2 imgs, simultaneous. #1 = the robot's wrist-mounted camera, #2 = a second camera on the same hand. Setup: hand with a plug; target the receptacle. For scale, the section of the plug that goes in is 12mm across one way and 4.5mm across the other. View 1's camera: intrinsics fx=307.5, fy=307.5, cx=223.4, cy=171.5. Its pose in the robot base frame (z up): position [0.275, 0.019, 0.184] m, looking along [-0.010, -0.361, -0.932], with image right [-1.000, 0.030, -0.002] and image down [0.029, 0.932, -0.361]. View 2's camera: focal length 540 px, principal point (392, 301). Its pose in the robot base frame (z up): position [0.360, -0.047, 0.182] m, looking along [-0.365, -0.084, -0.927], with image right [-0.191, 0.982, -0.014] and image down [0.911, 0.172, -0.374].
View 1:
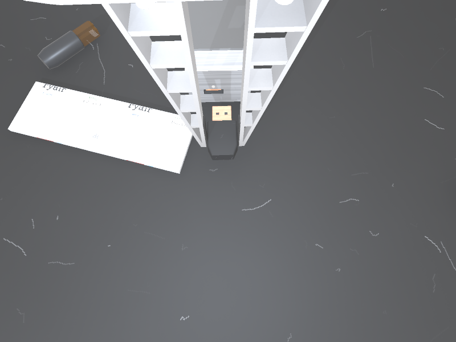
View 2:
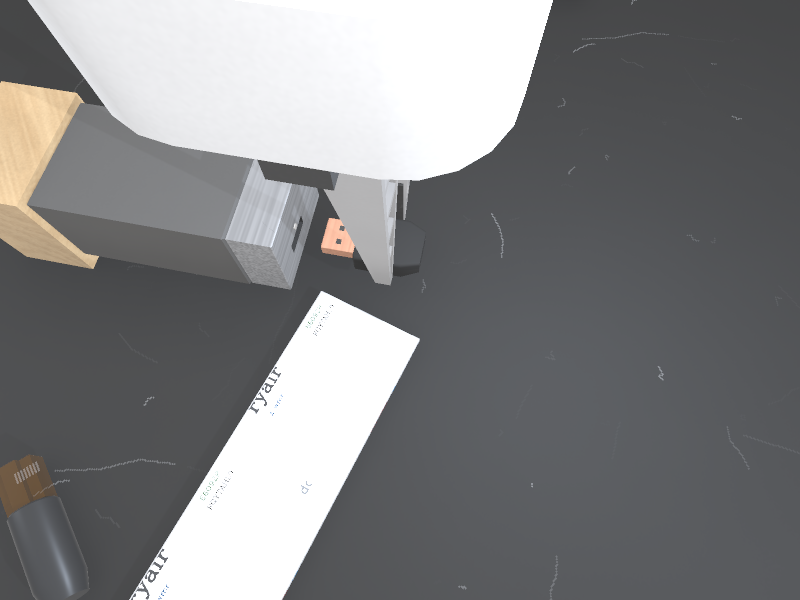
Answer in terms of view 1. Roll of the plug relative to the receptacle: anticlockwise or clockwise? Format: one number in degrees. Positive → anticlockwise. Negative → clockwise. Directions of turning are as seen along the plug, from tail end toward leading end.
1
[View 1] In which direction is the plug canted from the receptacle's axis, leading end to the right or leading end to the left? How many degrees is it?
0°
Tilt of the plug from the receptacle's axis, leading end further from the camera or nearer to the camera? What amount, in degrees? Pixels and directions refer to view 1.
0°
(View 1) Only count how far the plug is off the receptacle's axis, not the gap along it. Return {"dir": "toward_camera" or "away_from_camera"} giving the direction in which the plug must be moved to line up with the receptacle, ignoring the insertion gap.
{"dir": "toward_camera"}
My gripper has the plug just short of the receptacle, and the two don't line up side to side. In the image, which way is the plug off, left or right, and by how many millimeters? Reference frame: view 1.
Right, 5 mm
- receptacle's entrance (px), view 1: (213, 91)
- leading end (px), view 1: (221, 107)
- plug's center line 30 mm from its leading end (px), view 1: (222, 150)
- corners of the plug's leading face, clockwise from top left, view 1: (212, 106), (231, 105), (231, 109), (212, 109)
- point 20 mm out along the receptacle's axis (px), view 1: (214, 119)
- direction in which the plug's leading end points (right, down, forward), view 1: [-0.02, -0.93, 0.36]
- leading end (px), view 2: (325, 235)
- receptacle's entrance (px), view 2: (297, 234)
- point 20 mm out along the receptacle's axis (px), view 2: (354, 244)
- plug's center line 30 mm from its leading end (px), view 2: (408, 249)
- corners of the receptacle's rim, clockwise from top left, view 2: (300, 215), (303, 222), (293, 253), (291, 246)
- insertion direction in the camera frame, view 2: [-0.98, -0.18, 0.09]
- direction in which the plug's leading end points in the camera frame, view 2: [-0.98, -0.18, 0.09]
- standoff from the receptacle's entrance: 8 mm
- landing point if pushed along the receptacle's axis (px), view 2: (304, 231)
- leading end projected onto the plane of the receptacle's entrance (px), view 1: (221, 97)
